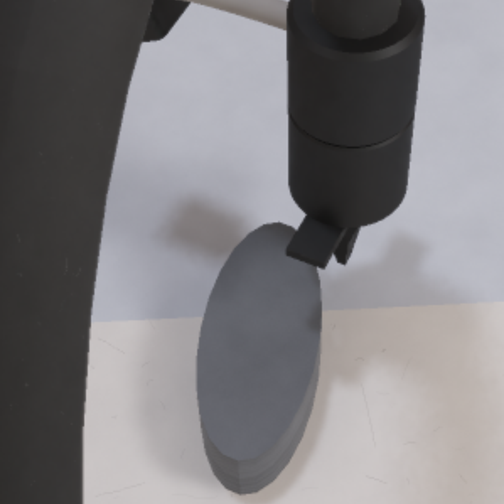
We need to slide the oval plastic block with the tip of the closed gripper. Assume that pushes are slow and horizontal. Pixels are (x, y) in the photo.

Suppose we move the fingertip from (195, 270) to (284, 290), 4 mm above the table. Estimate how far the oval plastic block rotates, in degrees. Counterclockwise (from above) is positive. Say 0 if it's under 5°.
-22
